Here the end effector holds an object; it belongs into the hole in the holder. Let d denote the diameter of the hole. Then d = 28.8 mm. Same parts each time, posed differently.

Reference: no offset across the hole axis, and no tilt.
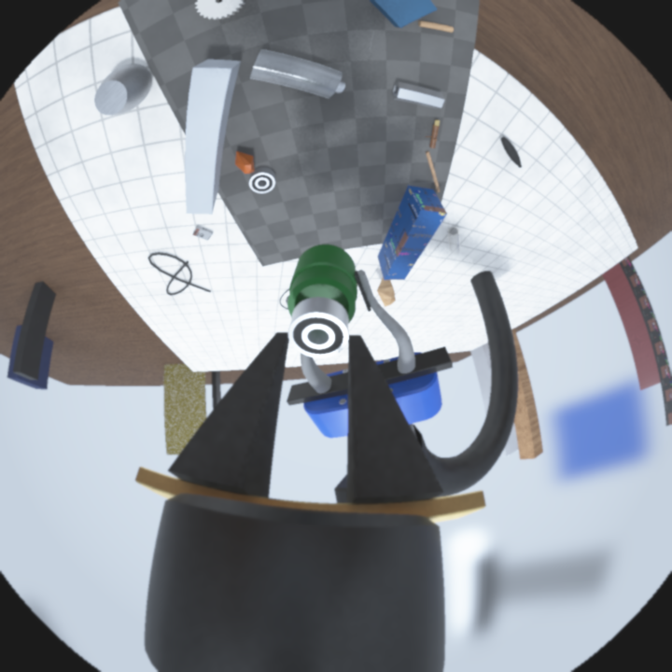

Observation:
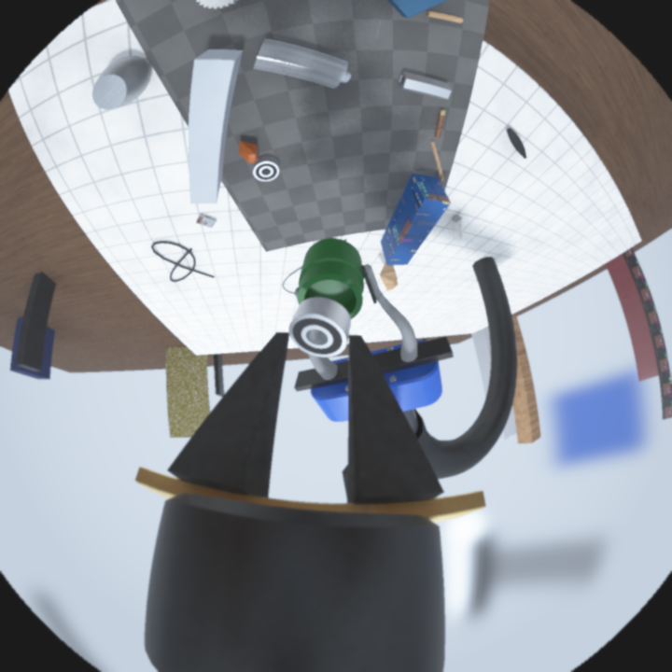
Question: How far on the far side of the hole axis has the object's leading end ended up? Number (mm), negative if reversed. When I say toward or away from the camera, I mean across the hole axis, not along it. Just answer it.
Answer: -2.9
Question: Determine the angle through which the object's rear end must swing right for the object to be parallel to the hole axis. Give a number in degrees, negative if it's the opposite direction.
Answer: +10
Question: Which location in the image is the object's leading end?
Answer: (323, 320)
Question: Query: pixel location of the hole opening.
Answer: (330, 301)

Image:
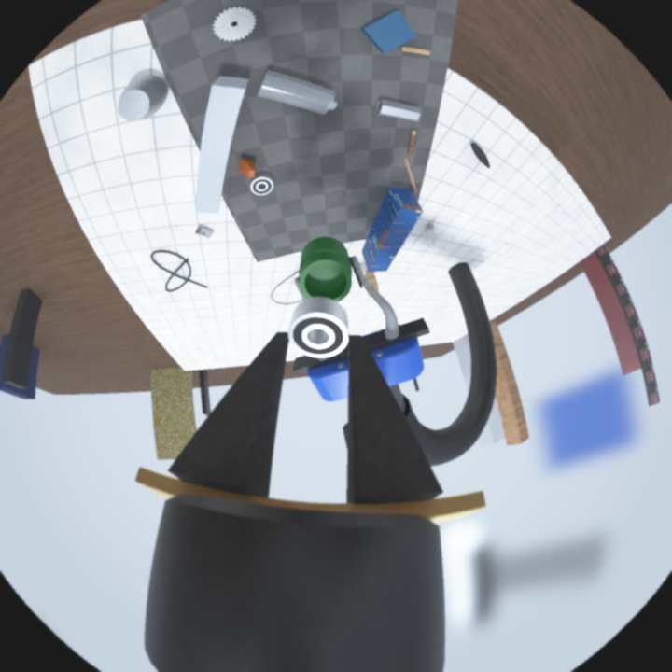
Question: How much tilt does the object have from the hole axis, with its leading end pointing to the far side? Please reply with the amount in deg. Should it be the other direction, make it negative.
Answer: 0
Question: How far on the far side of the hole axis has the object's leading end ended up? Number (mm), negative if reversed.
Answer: -10.5
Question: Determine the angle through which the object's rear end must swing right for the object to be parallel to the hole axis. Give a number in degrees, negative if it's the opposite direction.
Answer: +4
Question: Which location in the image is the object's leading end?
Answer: (320, 320)
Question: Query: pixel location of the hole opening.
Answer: (325, 283)

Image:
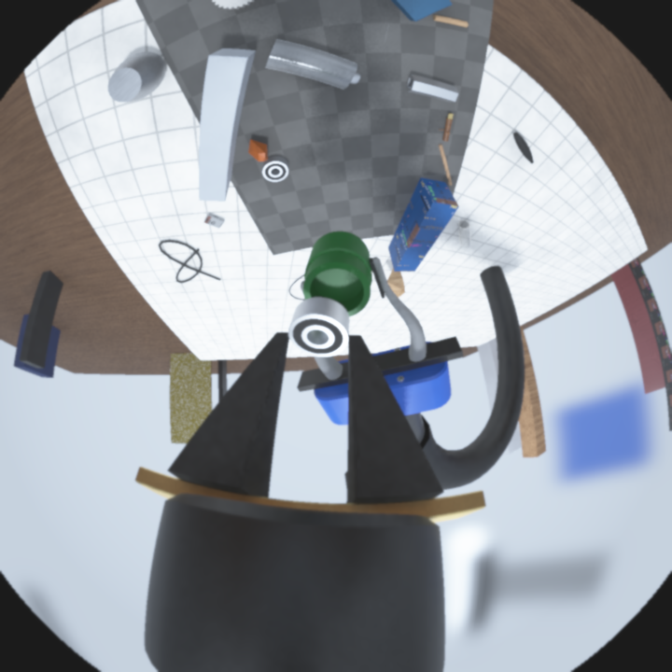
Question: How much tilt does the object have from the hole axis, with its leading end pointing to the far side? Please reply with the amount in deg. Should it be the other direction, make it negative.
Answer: -2
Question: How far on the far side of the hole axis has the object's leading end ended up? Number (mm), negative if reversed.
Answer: +5.2
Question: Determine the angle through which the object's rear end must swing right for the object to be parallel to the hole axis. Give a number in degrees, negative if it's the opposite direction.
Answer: +2
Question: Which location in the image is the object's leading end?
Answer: (321, 319)
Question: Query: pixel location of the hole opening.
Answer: (336, 292)

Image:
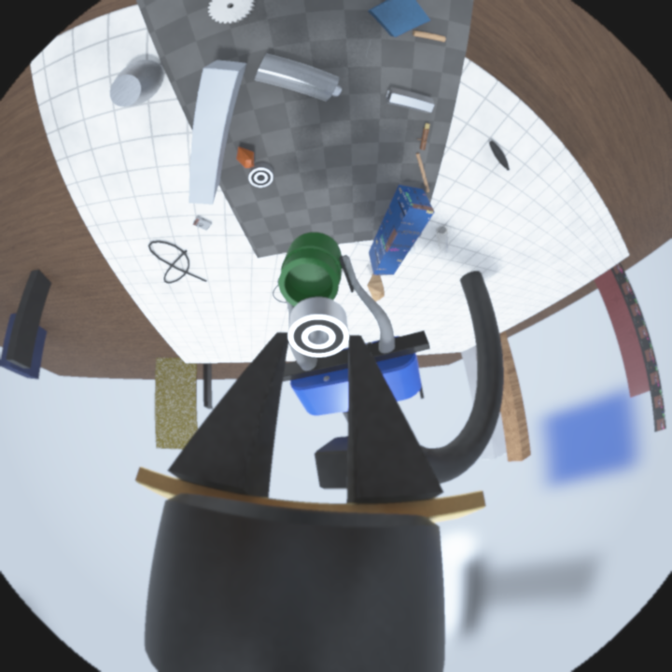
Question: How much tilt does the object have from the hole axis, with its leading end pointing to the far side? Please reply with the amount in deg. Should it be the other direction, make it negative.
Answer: -4
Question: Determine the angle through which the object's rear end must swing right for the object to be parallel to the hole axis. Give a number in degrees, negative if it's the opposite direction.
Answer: -4
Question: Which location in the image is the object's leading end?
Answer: (318, 319)
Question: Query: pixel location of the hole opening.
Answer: (308, 285)

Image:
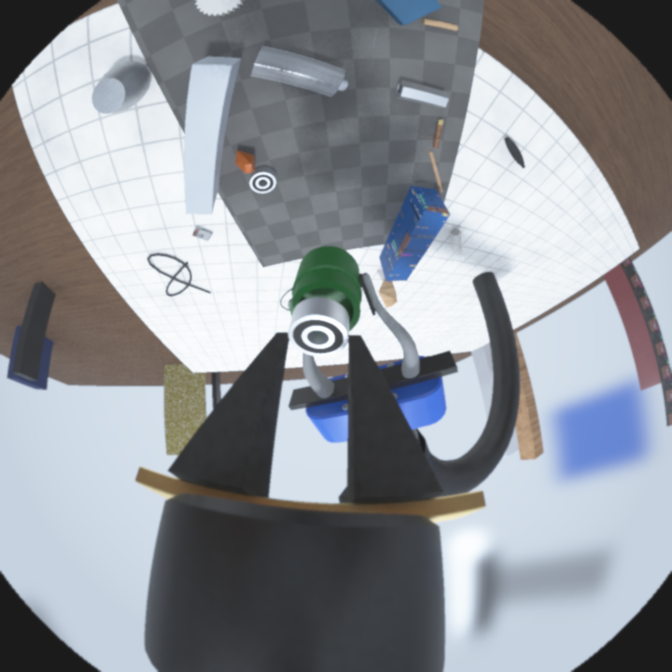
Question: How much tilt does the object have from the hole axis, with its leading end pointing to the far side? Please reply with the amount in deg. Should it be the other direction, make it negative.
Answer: -5
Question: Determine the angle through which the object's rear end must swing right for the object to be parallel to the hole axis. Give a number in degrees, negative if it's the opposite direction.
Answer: +1
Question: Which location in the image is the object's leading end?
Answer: (320, 319)
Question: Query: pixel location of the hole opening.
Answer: (325, 312)

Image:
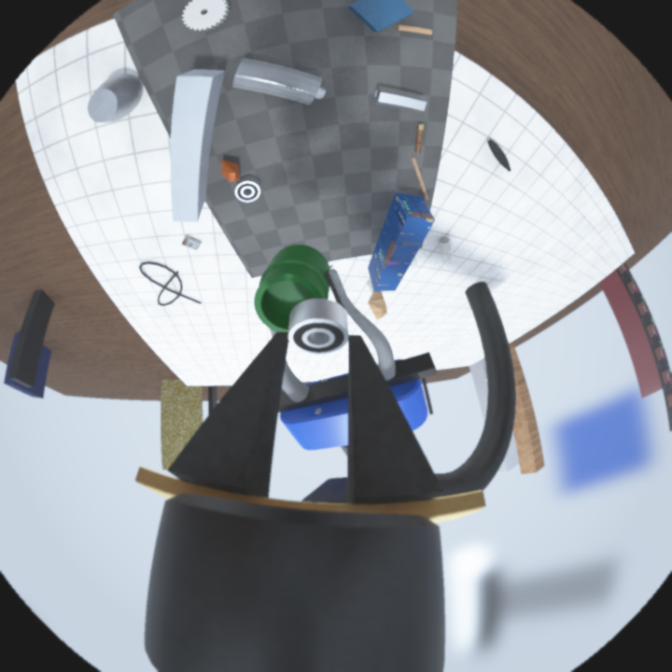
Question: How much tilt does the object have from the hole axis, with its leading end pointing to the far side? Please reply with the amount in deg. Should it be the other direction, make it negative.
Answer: -14
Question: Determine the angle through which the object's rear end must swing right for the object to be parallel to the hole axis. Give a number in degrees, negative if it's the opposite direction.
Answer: -7
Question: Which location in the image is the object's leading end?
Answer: (318, 318)
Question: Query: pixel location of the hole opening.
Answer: (288, 307)

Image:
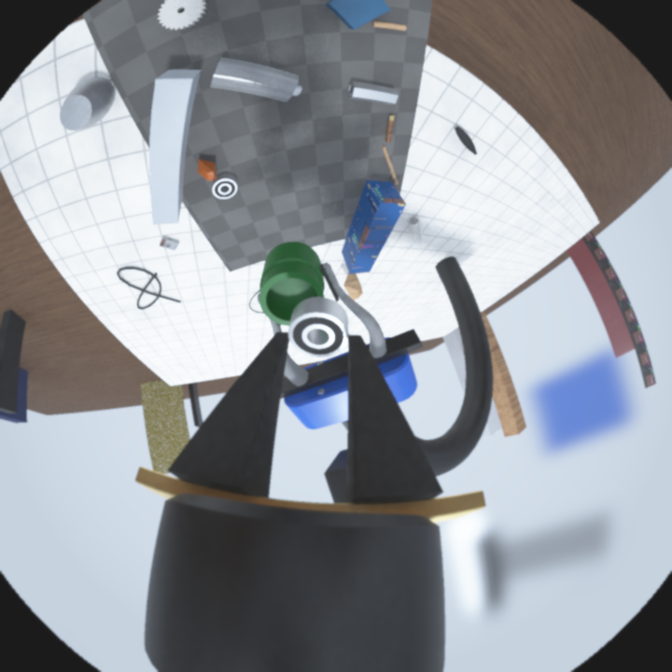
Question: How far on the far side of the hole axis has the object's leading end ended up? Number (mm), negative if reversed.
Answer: -0.8
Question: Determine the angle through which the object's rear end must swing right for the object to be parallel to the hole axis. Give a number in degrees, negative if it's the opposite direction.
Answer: +9
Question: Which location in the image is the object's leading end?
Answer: (320, 320)
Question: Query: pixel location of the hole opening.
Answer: (291, 301)
